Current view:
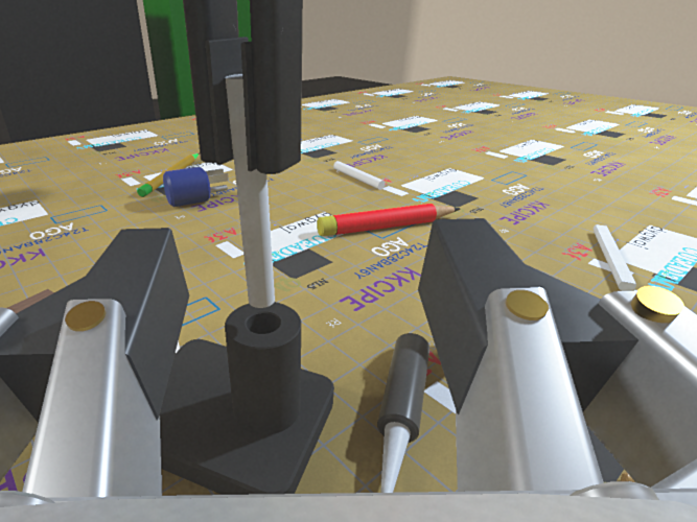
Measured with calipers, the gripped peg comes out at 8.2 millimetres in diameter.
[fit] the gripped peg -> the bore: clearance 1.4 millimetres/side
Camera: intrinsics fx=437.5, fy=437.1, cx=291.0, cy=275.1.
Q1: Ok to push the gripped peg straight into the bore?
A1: Yes. It's lined up and straight, so slide it straight in.
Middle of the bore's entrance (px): (263, 322)
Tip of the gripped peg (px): (261, 300)
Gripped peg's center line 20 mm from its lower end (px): (256, 243)
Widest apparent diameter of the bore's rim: 34 px
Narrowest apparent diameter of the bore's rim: 21 px
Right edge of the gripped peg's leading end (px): (274, 299)
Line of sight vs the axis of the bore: 52.1 deg
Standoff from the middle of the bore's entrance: 8.8 mm
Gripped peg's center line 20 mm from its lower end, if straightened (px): (259, 243)
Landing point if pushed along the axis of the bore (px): (262, 322)
